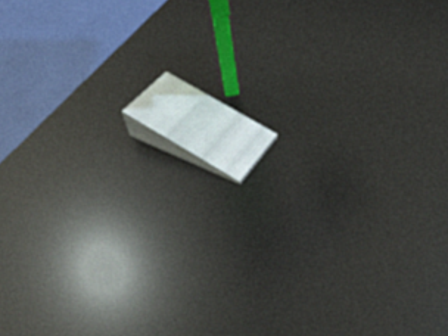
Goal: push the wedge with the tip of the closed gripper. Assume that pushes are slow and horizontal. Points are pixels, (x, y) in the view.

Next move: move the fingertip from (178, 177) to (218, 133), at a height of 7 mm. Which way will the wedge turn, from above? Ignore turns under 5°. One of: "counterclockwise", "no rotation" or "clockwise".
counterclockwise
